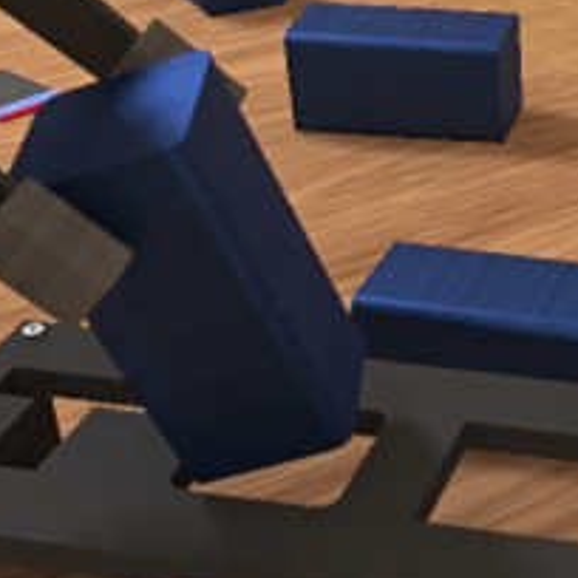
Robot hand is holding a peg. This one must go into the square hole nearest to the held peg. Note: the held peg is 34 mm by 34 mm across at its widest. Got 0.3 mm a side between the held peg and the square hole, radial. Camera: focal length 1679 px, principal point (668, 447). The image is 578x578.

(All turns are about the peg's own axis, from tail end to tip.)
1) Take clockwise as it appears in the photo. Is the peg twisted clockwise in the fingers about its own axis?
No
